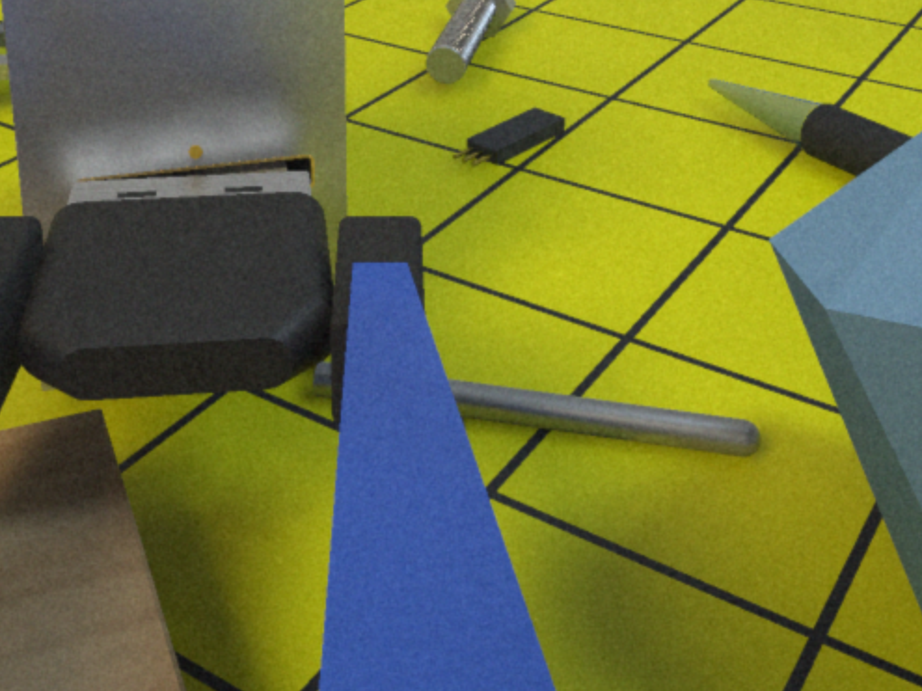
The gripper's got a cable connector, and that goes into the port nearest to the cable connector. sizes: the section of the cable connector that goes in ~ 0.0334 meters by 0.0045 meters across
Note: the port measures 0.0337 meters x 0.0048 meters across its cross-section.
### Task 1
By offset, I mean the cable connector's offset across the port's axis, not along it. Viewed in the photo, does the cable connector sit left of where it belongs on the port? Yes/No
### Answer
Yes
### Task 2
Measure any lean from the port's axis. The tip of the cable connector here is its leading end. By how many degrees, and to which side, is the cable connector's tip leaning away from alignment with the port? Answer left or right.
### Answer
8 degrees, right
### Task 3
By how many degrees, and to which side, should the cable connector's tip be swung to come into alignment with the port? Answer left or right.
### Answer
8 degrees, left
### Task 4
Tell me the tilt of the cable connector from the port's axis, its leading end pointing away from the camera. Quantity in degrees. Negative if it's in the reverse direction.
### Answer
+2
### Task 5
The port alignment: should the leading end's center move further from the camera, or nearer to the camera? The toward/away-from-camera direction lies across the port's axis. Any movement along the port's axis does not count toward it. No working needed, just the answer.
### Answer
Further
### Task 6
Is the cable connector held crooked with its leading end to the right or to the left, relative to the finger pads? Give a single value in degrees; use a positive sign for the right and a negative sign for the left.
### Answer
-6
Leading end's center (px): [192, 189]
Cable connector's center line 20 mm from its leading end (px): [186, 257]
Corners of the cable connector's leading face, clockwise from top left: [72, 181], [309, 170], [309, 198], [75, 209]
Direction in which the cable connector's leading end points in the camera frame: [-0.10, -0.31, 0.95]
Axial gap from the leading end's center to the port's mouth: 2.6 mm
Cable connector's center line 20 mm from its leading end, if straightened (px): [209, 258]
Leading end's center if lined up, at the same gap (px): [199, 191]
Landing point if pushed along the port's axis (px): [190, 181]
